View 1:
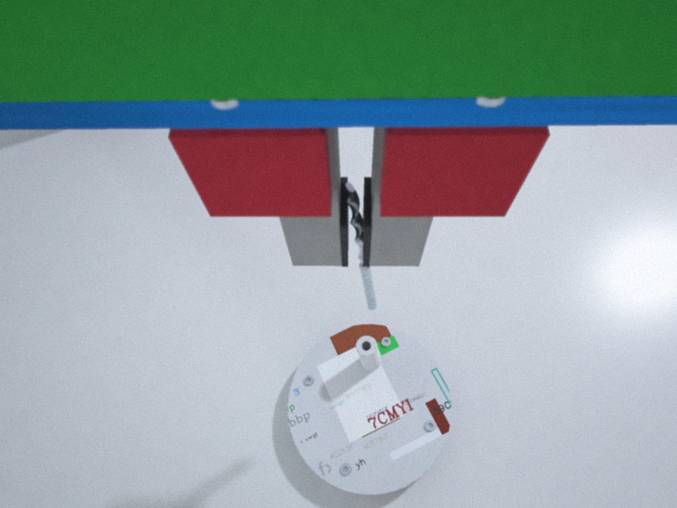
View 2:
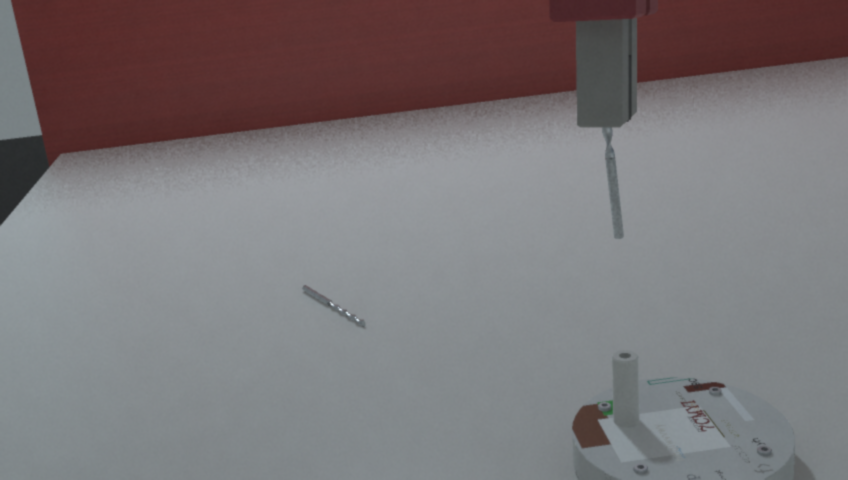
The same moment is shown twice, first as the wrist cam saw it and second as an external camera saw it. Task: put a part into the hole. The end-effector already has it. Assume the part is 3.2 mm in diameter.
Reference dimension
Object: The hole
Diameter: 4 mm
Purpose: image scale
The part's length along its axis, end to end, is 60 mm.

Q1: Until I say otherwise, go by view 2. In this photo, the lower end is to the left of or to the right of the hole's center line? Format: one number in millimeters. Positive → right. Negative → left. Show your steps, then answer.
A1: Lower end at [619, 237], hole at [624, 355]
Gap along the axis ≈ 39.7 mm
Pushed straight in, it lands at [621, 347]
Its miss has a component of 3.1 px left
Scale that way ≈ 3.04 px/mm
Offset = 3.1 / 3.04 = 1.0 mm
Final answer: -1.0

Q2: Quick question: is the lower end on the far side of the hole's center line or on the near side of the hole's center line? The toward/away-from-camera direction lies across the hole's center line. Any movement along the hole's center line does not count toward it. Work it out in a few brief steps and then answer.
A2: View 2: lower end at [619, 237], hole at [624, 355]
View 1: lower end at [372, 306], hole at [366, 345]
Let g be the gap along the axis, d the offset away from view 2's camera, and s the offset to the right in view 2
s ≈ -1.0 mm
In view 2 it looks 38.0 mm out along the axis: 0.89 g + 0.46 d = 38.0
In view 1 it looks 6.1 mm across the axis (right is positive): 0.99 d - 0.16 s = 6.1
Solving: g = 39.6 mm, d = 6.0 mm
Final answer: Far side

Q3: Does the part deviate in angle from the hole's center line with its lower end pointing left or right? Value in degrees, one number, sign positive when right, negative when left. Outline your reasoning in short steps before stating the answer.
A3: Lower end at [619, 237]
30 mm back along its center line: [609, 148]
If it were straight, that would be at [617, 148]
The difference has a component of 8.0 px left
At about 3.24 px/mm, that's 8.0 / 3.24 = 2.5 mm
Its top leans asin(2.5 / 30) = 5° that way, so its lower end points right
Final answer: 5
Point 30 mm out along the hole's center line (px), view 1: [358, 322]
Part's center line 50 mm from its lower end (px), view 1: [355, 215]
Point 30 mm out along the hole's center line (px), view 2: [623, 272]
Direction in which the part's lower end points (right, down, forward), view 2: [0.17, 0.94, 0.31]
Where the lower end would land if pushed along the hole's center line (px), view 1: [380, 340]

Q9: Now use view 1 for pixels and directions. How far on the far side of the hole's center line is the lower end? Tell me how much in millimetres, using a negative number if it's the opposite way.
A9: 0.4

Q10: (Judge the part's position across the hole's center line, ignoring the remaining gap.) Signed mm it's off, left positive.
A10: -6.1 mm

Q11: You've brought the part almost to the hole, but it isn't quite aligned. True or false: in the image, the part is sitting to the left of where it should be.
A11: False
